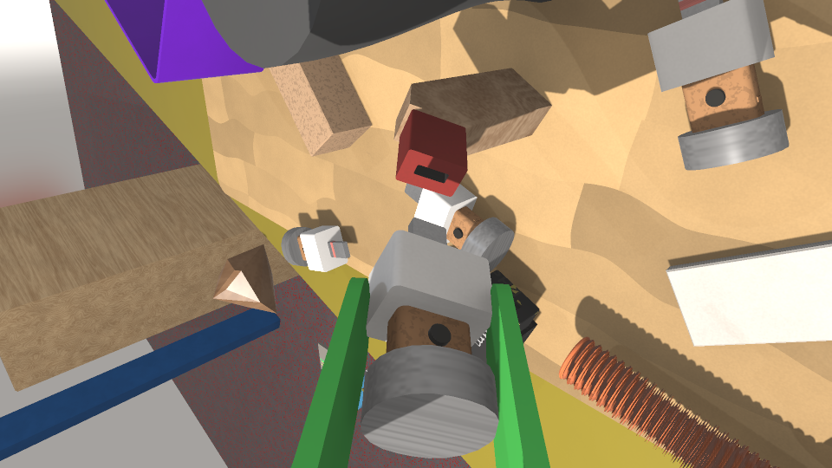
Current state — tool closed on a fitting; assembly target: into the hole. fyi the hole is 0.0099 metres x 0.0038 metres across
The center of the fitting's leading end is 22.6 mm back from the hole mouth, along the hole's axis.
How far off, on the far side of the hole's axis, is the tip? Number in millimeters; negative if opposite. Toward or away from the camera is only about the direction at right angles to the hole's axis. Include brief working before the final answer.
Tip at [427, 226], hole at [431, 174]
Gap along the axis ≈ 22.6 mm
Pushed straight in, it lands at [428, 170]
Its miss has a component of 3.2 px toward the camera
Scale that way ≈ 2.62 px/mm
Offset = 3.2 / 2.62 = 1.2 mm
Answer: -1.2
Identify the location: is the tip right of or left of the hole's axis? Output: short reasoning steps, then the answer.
Tip at [427, 226], hole at [431, 174]
Gap along the axis ≈ 22.6 mm
Pushed straight in, it lands at [428, 170]
Its miss has a component of 2.5 px left
Scale that way ≈ 3.41 px/mm
Offset = 2.5 / 3.41 = 0.7 mm
Answer: Left
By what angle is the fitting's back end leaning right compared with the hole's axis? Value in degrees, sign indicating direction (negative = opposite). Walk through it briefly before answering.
Tip at [427, 226]
50 mm back along its center line: [430, 399]
If it were straight, that would be at [421, 409]
The difference has a component of 8.2 px right
At about 5.14 px/mm, that's 8.2 / 5.14 = 1.6 mm
Its back end leans asin(1.6 / 50) = 2° that way, so its tip points left
Answer: +2
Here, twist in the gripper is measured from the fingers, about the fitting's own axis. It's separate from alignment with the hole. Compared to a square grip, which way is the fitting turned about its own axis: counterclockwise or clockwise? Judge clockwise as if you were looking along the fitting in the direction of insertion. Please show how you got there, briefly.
Across its tip, its midline runs from [411, 221] to [442, 232]
Square in the fingers, that would run from [409, 226] to [444, 226]
So it's rolled about 24° clockwise
Answer: Clockwise
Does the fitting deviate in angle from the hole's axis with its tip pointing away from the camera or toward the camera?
Away
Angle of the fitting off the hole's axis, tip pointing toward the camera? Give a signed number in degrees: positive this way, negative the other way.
-5
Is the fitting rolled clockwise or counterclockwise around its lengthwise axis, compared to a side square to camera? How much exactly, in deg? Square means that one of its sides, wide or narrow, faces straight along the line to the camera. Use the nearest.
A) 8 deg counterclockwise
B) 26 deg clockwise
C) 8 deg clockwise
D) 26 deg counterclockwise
B
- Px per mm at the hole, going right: 3.4
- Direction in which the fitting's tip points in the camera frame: [-0.01, -0.68, 0.74]
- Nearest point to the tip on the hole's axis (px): [429, 230]
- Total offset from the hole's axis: 1.4 mm
